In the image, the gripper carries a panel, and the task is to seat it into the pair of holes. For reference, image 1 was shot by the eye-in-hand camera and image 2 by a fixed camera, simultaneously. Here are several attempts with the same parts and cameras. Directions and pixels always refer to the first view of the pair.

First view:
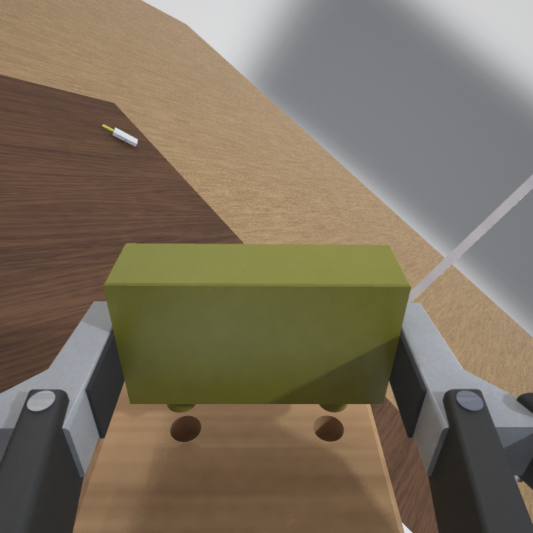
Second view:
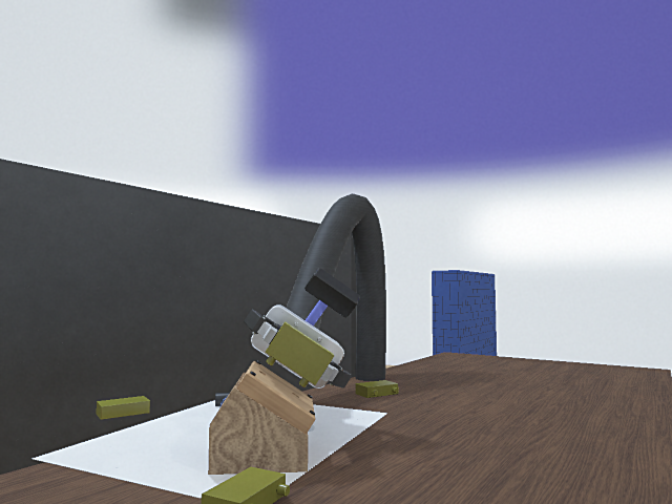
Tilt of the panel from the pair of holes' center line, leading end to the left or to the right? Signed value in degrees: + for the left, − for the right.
0
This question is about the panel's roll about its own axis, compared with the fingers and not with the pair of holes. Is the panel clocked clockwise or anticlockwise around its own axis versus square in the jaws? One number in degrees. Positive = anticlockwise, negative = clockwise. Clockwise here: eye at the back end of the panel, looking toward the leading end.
0
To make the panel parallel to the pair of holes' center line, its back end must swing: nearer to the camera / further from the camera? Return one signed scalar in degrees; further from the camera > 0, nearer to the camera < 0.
0
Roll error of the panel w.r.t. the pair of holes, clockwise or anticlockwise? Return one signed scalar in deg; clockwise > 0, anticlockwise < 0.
0
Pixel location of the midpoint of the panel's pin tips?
(257, 401)
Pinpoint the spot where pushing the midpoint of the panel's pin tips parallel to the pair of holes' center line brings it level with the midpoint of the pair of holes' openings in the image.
(257, 428)
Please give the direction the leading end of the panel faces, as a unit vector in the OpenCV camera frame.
[-0.01, 0.84, 0.54]

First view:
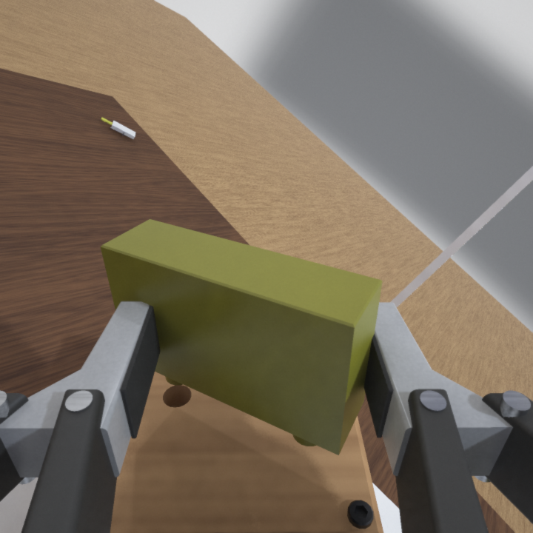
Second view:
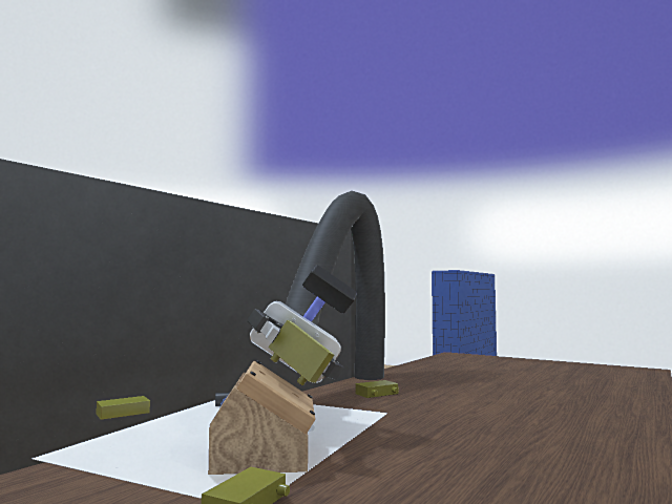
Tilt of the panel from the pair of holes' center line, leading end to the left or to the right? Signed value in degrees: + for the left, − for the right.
-1
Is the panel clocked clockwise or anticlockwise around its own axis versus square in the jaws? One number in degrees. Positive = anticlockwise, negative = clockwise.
-30
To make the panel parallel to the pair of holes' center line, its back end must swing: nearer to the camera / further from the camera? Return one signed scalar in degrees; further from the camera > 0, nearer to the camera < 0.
-2
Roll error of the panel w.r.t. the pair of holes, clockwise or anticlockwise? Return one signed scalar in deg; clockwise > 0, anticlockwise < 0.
+30
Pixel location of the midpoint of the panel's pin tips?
(239, 402)
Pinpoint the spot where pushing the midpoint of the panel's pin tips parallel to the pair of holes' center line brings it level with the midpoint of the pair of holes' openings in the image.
(240, 431)
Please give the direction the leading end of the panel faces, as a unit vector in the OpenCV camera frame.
[0.01, 0.85, 0.52]

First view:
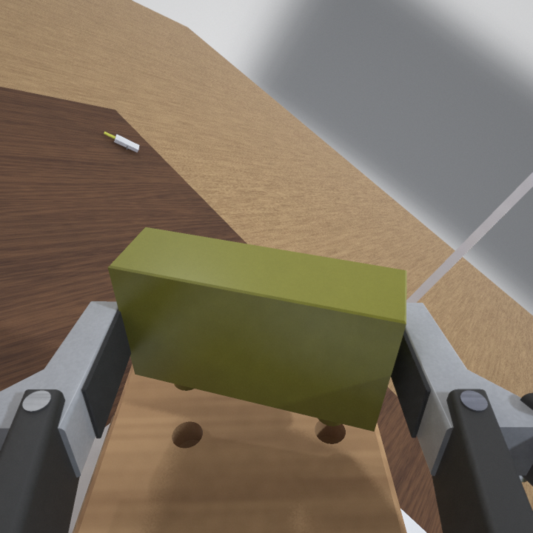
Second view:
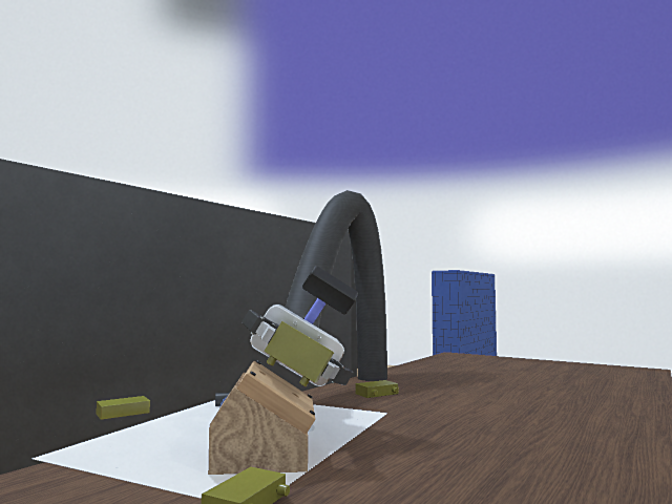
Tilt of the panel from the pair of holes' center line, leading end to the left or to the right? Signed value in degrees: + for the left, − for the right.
+2
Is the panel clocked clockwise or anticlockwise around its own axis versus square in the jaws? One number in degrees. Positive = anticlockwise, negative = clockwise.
-16
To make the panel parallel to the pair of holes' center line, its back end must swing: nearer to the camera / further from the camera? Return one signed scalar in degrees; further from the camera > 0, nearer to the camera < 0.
+5
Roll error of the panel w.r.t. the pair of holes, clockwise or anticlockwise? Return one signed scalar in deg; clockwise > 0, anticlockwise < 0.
+16
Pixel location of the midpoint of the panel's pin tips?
(256, 396)
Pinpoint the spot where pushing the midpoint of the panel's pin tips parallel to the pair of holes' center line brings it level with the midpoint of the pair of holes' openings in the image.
(258, 424)
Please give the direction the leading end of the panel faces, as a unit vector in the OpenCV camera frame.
[-0.02, 0.80, 0.60]

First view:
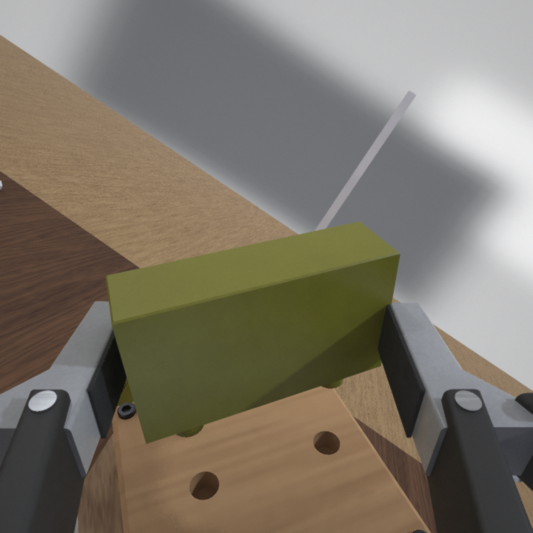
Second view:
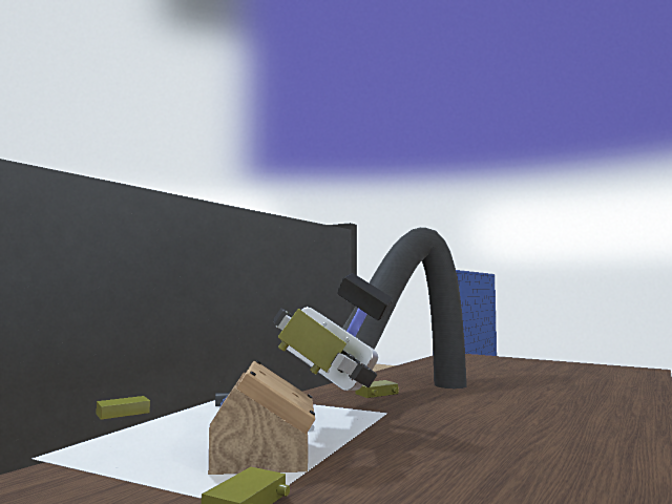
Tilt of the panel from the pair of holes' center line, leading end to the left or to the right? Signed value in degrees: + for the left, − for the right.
-2
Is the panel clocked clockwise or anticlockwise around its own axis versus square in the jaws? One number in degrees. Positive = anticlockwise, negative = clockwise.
+20
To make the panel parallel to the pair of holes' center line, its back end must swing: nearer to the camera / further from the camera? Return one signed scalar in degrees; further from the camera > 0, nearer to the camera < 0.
+1
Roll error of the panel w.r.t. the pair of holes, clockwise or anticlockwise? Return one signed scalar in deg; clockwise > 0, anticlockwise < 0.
0
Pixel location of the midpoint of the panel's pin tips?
(262, 400)
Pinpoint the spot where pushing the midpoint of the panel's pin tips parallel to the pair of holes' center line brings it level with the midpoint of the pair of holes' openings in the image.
(261, 465)
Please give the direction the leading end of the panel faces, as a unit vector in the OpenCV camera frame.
[0.02, 0.84, 0.55]

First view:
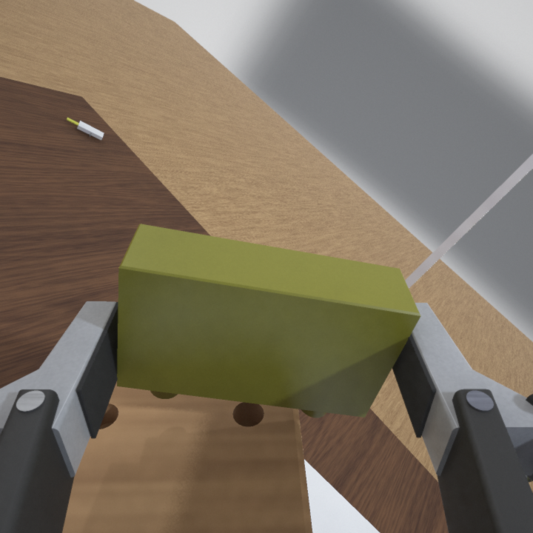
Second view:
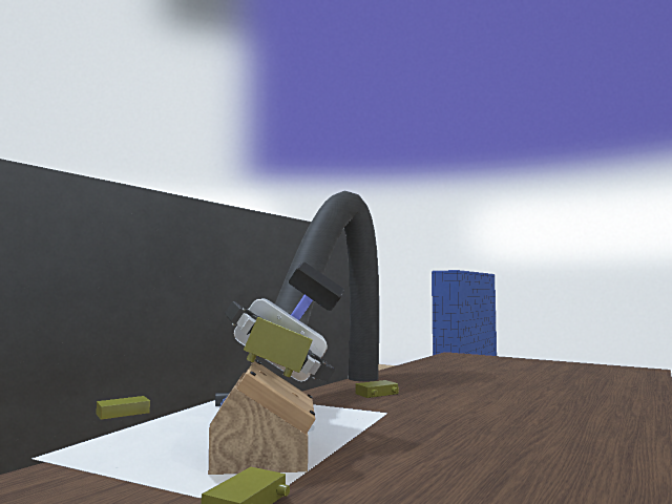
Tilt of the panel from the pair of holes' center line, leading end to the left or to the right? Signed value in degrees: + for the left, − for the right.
+10
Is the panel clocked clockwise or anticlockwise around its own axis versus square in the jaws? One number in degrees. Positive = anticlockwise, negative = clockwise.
0
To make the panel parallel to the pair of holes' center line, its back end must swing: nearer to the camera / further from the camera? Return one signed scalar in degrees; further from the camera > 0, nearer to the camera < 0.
+5
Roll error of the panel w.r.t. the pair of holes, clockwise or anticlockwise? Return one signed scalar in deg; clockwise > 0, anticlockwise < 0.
+1
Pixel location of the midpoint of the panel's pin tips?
(240, 397)
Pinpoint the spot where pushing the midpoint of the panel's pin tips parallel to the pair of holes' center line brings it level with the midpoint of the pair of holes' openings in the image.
(241, 413)
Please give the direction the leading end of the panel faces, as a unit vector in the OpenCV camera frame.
[-0.21, 0.80, 0.56]

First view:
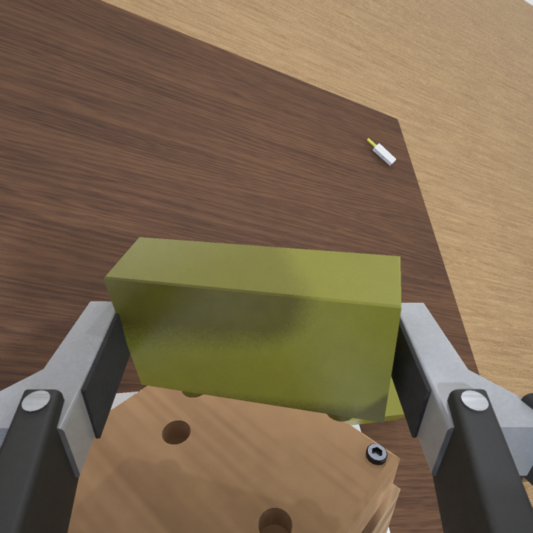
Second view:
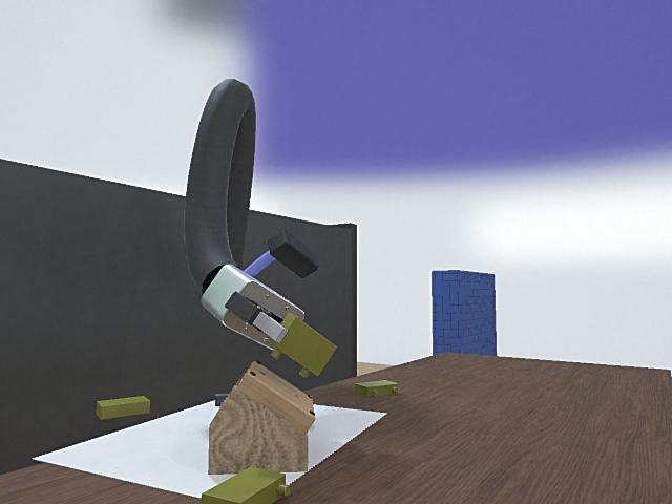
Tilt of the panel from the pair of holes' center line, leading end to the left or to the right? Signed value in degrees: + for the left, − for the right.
-5
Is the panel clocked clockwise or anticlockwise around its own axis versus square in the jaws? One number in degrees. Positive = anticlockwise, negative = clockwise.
-14
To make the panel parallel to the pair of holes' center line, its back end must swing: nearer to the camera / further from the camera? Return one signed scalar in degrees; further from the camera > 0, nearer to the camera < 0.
+3
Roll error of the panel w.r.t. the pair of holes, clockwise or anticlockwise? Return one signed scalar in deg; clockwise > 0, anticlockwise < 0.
-29
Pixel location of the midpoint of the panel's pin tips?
(265, 397)
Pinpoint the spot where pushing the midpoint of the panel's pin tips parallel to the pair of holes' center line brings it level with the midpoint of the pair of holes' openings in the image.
(264, 446)
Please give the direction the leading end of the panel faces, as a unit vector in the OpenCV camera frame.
[0.07, 0.81, 0.58]
